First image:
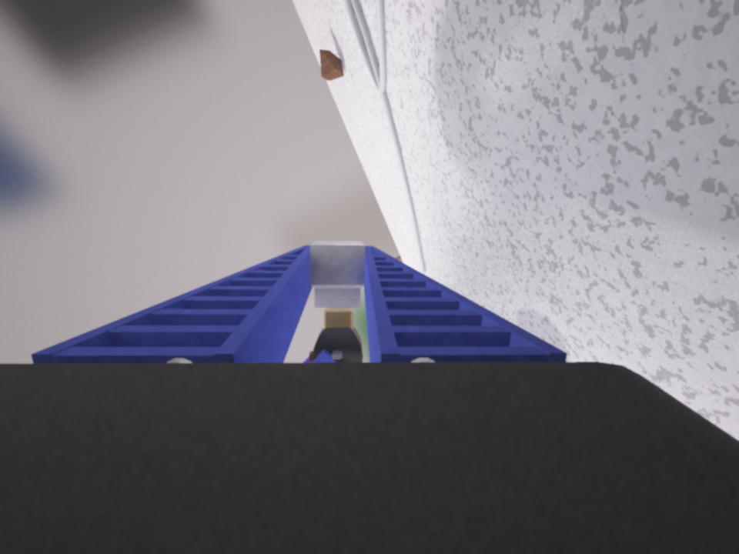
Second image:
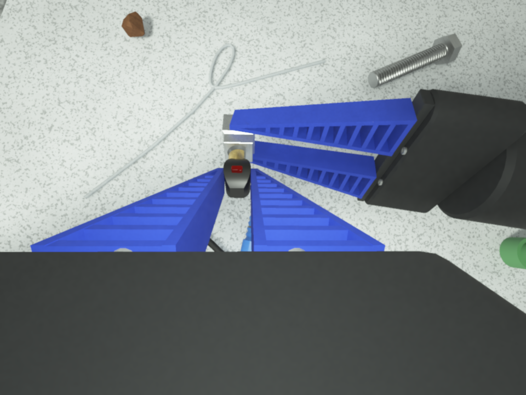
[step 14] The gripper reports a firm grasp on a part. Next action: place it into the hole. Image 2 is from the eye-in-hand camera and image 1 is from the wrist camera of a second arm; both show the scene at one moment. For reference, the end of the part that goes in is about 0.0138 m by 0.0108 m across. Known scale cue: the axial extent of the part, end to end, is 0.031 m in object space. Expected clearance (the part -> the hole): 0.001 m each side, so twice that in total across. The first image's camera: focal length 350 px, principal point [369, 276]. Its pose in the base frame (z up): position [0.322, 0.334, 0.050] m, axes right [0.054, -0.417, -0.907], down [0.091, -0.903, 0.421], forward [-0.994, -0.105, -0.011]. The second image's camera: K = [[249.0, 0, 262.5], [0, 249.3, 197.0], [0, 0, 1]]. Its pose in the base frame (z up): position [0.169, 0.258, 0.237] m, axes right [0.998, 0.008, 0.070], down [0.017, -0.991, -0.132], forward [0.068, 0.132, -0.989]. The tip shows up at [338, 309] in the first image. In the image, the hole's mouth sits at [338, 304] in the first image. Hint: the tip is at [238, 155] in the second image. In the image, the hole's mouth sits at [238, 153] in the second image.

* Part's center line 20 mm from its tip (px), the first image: [338, 352]
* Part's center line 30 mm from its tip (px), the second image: [237, 191]
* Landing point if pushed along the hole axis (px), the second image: [238, 153]
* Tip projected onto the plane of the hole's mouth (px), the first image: [338, 304]
